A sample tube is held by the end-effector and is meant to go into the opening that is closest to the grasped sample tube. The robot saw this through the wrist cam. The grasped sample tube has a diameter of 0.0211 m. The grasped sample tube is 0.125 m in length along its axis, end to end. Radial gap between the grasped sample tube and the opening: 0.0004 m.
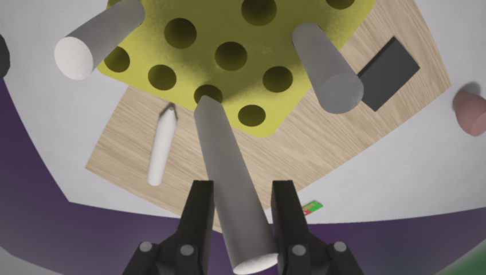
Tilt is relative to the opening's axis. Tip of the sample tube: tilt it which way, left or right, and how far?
16° to the right
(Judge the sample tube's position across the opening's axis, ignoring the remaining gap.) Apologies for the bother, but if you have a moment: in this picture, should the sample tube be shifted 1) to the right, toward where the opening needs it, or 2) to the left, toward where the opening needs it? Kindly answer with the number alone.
1
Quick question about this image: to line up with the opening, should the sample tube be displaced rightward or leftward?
It should be displaced rightward.
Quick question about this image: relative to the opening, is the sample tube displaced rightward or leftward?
It's displaced leftward.
